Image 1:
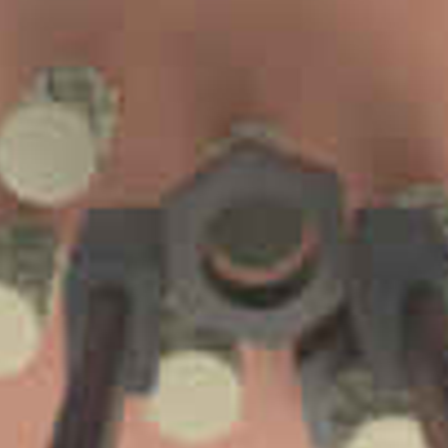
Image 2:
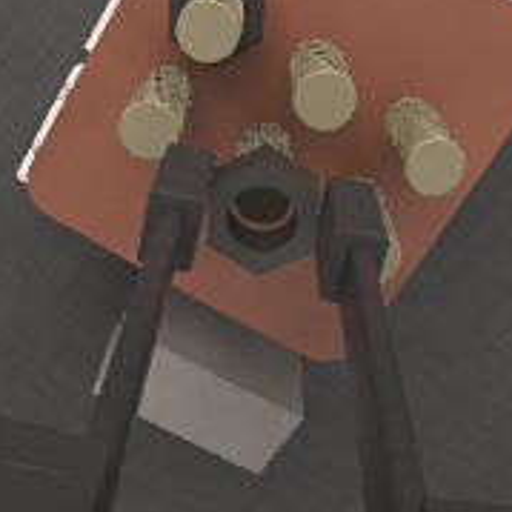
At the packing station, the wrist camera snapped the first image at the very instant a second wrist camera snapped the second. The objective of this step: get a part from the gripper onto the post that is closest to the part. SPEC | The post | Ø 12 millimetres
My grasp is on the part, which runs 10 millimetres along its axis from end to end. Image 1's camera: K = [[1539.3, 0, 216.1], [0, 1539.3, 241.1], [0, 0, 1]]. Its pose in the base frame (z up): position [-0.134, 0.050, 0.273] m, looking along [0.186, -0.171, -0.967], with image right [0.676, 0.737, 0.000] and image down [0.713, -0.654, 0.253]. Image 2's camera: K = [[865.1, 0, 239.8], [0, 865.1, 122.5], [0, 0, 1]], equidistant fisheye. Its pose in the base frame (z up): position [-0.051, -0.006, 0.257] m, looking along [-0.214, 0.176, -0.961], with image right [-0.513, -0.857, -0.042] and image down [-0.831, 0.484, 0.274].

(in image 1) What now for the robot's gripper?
It's lined up and straight, so slide it straight on.
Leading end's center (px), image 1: (256,229)
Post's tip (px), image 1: (256,224)
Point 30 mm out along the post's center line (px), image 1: (264,302)
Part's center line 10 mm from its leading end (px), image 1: (258,252)
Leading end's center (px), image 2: (263,199)
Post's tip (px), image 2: (263,197)
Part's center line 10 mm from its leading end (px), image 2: (262,219)
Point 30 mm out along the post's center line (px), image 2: (259,265)
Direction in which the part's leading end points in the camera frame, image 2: [0.04, -0.28, 0.96]
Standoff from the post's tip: 1.5 mm
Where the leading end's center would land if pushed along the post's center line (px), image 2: (263,196)
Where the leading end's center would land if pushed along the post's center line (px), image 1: (256,226)
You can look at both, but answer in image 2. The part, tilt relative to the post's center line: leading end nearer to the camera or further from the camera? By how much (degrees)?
0 deg
